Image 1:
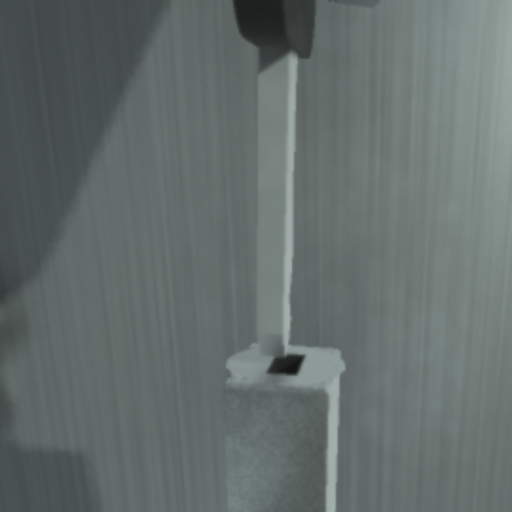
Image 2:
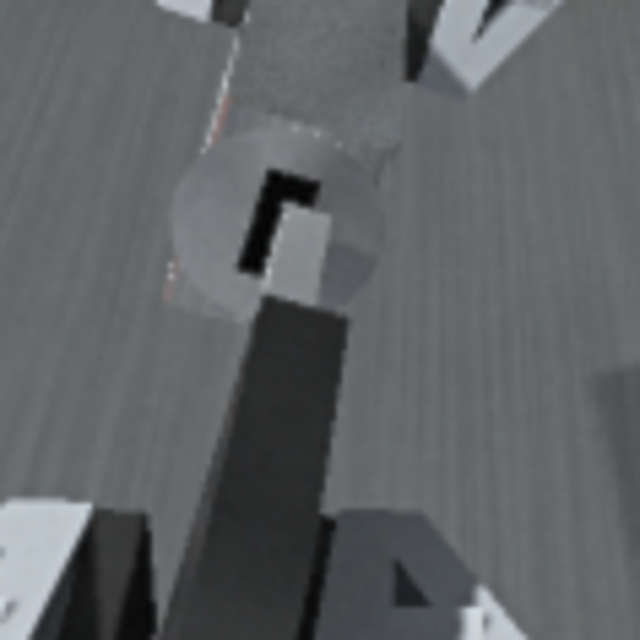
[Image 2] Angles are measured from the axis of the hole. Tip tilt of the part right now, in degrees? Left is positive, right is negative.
-2°
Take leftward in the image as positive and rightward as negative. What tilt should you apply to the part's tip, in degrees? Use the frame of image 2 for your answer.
2°
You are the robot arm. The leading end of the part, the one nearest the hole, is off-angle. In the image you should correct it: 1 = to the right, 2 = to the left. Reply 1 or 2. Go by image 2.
2
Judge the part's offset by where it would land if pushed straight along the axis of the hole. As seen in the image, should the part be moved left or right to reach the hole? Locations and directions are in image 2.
Left
